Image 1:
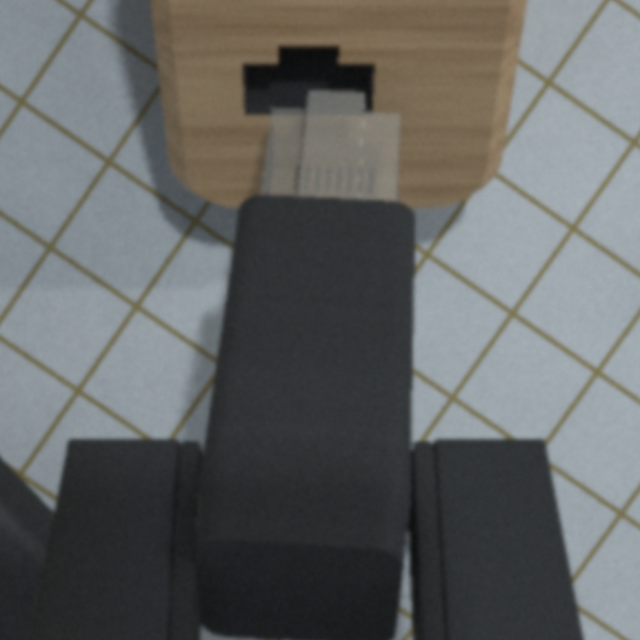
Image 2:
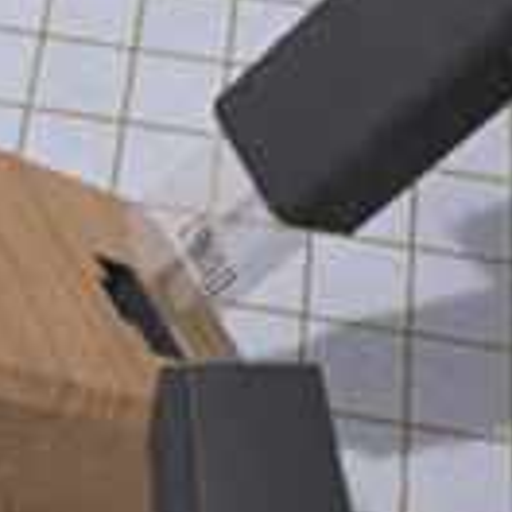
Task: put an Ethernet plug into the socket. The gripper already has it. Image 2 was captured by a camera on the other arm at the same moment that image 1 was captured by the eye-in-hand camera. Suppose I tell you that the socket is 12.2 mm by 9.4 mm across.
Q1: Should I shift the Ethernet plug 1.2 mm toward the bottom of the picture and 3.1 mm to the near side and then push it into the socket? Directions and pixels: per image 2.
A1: Not yet. Tilt the Ethernet plug's back end 10° to the far side, pivoting on its tip. Then make that move, and guide it straight in.
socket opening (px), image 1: (308, 89)
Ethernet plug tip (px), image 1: (335, 136)
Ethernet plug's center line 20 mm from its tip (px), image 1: (323, 290)
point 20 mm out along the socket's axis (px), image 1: (308, 262)
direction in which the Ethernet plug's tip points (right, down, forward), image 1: [0.07, -0.68, 0.73]
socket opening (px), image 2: (141, 308)
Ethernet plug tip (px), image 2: (170, 266)
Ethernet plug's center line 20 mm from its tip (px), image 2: (317, 137)
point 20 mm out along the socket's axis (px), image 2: (299, 175)
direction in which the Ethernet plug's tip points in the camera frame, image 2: [-0.61, 0.63, 0.48]
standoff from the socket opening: 3.9 mm
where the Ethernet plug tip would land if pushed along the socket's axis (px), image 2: (140, 292)
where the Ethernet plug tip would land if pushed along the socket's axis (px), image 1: (335, 105)
